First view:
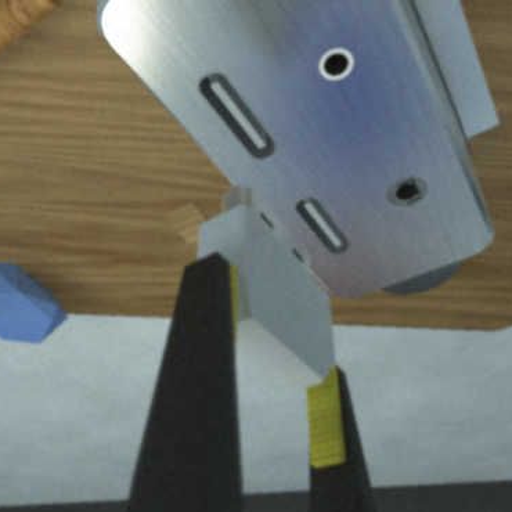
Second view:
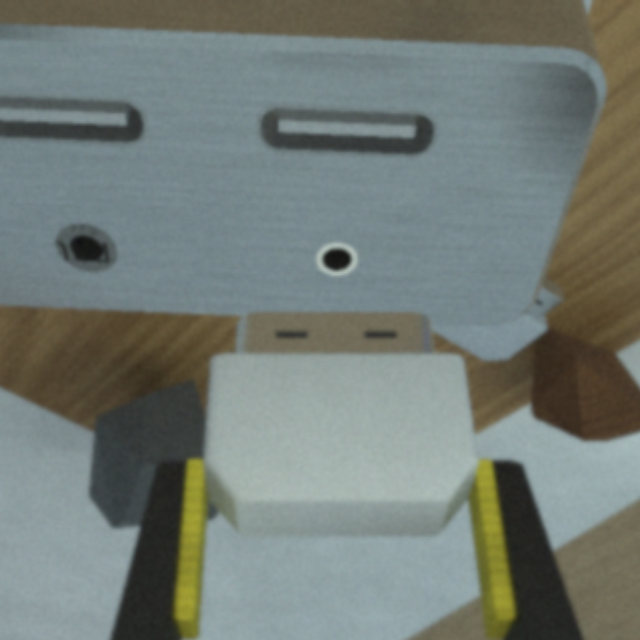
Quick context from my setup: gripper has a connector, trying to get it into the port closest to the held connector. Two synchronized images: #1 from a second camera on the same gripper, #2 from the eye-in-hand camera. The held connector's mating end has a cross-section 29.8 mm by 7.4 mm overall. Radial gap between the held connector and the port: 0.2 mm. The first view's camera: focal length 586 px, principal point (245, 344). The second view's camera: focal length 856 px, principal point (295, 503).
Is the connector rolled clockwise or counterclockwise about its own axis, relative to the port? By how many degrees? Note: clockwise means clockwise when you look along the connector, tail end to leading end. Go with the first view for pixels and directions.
Counterclockwise, 1°
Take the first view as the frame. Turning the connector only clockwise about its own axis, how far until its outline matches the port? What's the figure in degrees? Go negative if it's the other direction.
1
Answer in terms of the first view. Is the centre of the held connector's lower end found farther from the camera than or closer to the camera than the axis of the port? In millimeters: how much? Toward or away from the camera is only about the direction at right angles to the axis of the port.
Closer, 2 mm
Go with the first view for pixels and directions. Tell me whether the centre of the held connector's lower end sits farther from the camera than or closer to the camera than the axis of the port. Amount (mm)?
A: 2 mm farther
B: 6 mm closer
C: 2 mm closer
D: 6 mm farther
C
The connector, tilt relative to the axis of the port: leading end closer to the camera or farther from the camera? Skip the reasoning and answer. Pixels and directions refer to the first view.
Farther
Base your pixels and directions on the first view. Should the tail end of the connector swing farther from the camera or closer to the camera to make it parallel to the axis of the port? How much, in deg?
Farther, 2°
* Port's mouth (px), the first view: (239, 119)
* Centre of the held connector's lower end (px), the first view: (268, 229)
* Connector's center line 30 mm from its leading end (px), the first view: (271, 339)
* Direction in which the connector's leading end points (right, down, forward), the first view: [0.00, -0.84, 0.55]
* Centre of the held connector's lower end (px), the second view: (334, 328)
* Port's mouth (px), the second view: (346, 131)
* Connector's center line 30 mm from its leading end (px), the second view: (339, 490)
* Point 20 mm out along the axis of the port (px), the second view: (345, 206)
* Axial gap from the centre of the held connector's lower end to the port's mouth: 41 mm
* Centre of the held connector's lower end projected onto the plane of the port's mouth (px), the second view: (337, 162)
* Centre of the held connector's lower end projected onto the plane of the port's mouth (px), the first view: (261, 111)
